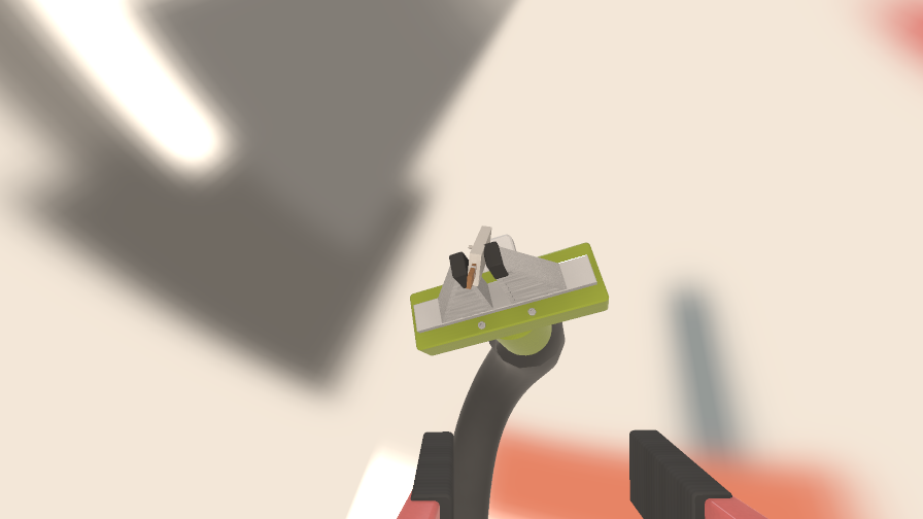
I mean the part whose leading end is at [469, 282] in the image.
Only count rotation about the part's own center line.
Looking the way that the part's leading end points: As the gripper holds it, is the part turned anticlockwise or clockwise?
anticlockwise
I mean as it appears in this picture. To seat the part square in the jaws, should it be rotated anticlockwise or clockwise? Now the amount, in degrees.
25 degrees anticlockwise
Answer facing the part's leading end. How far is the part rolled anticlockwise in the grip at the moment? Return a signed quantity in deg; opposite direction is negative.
-25
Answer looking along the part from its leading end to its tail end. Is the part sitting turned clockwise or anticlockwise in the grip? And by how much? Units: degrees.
25 degrees clockwise
